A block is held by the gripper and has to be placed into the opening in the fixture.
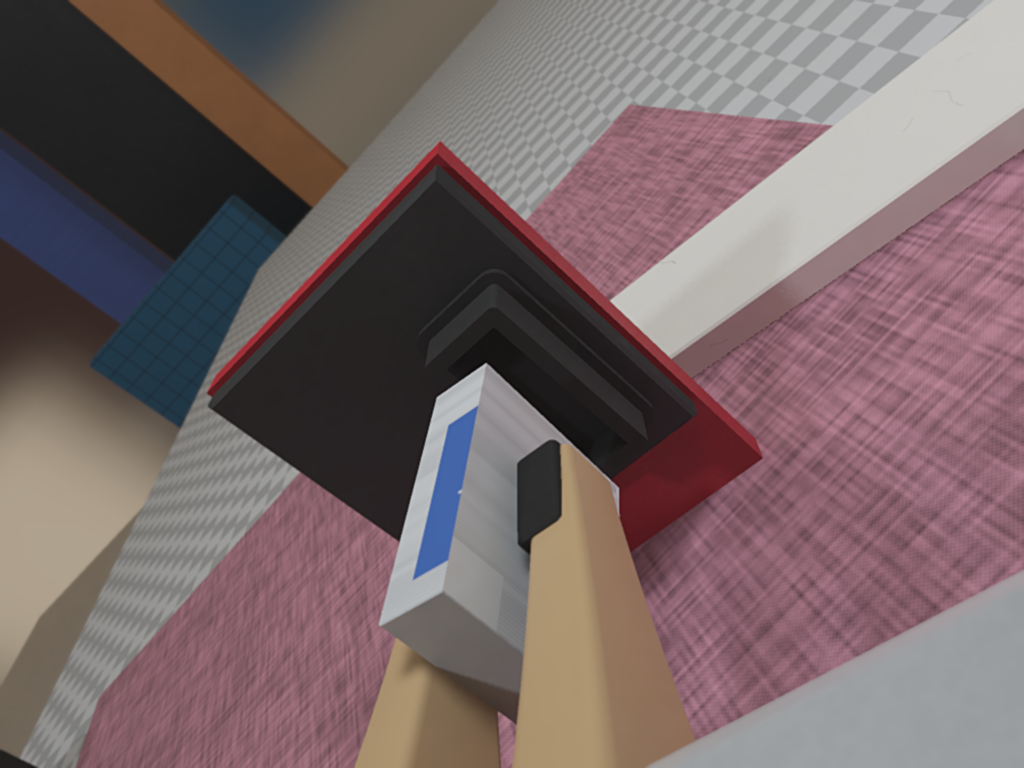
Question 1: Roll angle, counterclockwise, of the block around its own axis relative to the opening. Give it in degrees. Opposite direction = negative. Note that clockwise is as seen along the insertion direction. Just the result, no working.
-3
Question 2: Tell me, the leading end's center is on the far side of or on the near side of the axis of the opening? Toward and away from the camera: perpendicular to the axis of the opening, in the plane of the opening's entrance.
near side
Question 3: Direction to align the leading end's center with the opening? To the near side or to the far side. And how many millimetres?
far side, 1.0 mm
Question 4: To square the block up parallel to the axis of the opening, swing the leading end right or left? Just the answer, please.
left
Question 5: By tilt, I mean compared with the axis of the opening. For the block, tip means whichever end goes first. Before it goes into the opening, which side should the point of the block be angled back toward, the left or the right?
It should be angled back toward the left.
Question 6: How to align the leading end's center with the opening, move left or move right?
right
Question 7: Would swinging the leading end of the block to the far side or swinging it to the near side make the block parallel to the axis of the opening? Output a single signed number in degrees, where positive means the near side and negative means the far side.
-5
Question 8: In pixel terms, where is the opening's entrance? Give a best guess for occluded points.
[539, 407]
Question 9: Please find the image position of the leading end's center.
[530, 443]
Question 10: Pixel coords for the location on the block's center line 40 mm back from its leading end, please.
[505, 666]
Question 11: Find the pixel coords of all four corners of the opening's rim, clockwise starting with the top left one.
[446, 369], [493, 327], [627, 443], [580, 479]
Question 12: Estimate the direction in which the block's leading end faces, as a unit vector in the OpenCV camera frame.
[0.09, -0.60, 0.80]
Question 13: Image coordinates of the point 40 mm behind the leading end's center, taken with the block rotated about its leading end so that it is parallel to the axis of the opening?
[536, 647]
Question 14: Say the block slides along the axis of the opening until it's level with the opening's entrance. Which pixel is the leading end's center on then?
[529, 402]
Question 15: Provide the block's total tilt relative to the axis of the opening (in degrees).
7°
